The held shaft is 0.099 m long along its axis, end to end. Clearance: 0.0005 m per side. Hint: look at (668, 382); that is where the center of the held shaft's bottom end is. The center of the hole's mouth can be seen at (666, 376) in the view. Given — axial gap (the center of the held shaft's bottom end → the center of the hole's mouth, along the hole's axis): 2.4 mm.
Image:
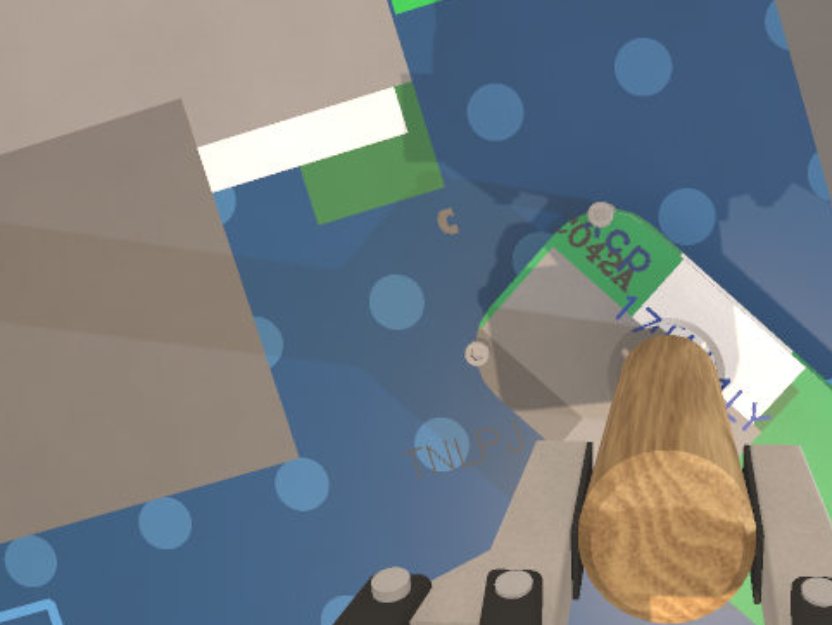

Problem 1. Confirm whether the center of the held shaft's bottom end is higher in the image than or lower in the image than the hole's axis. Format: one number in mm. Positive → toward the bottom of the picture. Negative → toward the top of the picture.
1.1

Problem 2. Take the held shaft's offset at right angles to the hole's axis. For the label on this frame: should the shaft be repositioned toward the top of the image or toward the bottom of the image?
Top

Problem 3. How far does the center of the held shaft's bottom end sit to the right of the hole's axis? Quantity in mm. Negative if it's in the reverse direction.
0.6
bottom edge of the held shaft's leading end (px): (668, 422)
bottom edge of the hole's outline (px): (666, 425)
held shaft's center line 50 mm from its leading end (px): (668, 439)
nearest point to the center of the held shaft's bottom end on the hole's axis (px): (666, 378)
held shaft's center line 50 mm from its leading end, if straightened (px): (668, 439)
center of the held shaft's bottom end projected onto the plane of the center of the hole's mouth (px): (668, 380)
